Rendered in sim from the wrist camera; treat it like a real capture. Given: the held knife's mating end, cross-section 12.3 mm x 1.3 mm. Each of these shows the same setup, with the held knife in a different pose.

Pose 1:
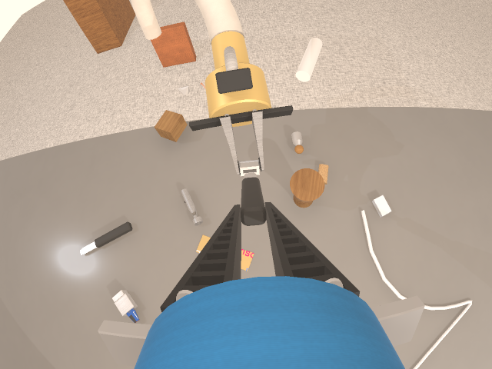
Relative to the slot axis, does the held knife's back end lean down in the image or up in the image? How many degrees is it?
0°
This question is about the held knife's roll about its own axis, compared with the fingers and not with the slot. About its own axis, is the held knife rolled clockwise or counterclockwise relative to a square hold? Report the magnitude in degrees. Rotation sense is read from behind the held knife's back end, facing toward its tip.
0°
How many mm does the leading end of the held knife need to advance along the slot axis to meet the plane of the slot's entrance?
Hard to tell from nearly end-on: roughly 0 to 25 mm. A side view would settle it.

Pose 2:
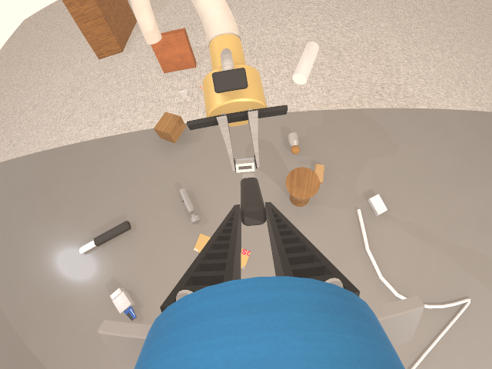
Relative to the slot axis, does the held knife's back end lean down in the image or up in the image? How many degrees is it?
down, 1°
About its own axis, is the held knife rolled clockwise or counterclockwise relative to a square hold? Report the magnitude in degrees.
0°
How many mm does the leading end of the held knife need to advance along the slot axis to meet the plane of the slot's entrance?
Hard to tell from nearly end-on: roughly 3 to 34 mm. A side view would settle it.

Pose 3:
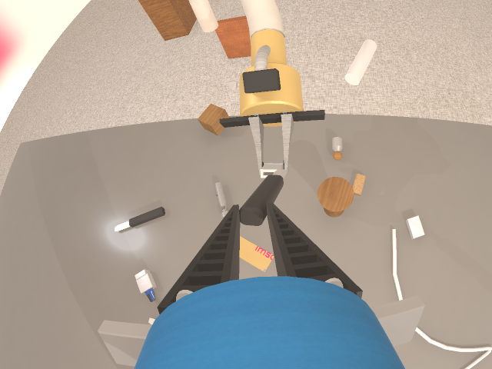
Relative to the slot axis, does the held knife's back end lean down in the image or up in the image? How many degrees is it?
down, 2°
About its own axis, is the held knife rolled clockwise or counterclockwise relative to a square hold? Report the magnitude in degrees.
clockwise, 2°
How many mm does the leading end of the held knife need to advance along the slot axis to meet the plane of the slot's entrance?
Hard to tell at this size: roughly 0 to 21 mm. A closer look would help.

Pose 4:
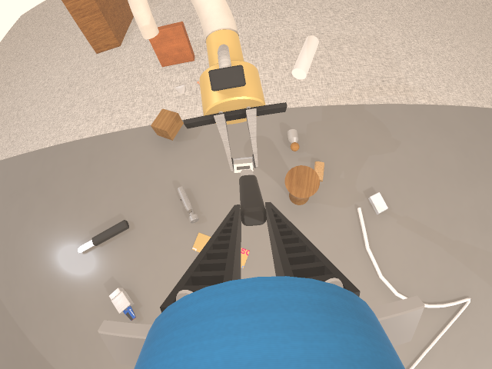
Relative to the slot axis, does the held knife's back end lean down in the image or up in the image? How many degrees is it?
down, 2°
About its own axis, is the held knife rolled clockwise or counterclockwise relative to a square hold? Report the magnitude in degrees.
0°
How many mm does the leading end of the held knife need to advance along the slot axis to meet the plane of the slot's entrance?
Hard to tell from nearly end-on: roughly 0 to 27 mm. A side view would settle it.

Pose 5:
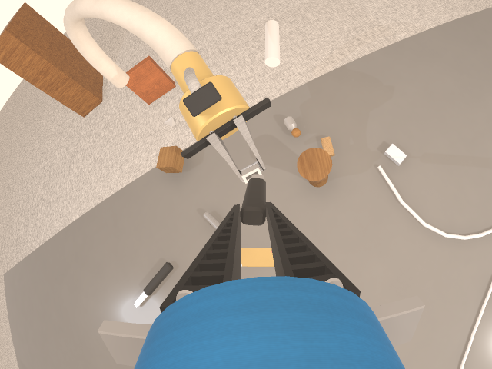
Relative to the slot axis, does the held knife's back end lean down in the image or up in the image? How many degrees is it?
up, 1°
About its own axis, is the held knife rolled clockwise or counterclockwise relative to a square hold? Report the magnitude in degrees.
clockwise, 8°
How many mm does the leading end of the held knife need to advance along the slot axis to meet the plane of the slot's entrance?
Hard to tell from nearly end-on: roughly 0 to 26 mm. A side view would settle it.
